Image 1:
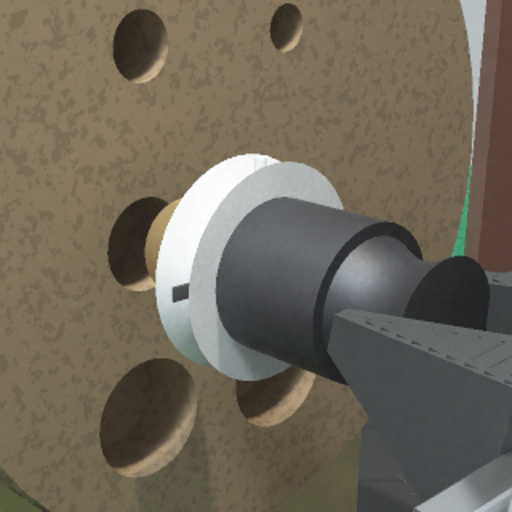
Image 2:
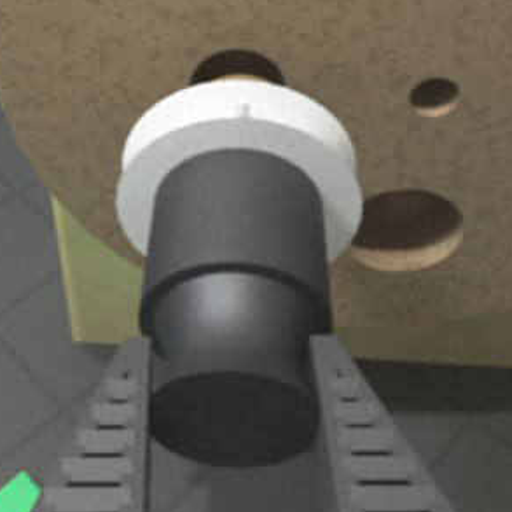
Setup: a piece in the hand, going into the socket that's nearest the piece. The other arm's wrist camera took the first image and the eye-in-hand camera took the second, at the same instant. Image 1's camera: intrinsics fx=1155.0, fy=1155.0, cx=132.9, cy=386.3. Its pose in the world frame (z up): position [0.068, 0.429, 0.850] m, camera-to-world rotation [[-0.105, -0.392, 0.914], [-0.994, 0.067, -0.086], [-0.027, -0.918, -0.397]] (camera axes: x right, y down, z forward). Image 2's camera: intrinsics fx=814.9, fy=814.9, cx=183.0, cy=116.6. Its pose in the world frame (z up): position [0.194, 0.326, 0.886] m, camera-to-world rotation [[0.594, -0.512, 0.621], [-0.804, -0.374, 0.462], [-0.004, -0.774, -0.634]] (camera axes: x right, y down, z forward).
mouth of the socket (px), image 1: [145, 244]
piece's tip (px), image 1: [181, 244]
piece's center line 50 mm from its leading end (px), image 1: [357, 300]
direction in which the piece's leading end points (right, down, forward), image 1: [-0.62, -0.30, 0.73]
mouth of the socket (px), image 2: [237, 89]
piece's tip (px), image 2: [240, 114]
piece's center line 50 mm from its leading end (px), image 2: [235, 309]
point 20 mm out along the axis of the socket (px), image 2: [235, 149]
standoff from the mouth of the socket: 11.4 mm
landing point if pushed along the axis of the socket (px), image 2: [241, 81]
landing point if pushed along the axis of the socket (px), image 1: [147, 234]

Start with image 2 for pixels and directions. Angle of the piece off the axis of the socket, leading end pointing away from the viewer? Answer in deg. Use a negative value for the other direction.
0

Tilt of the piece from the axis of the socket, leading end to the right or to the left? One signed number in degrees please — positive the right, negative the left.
0
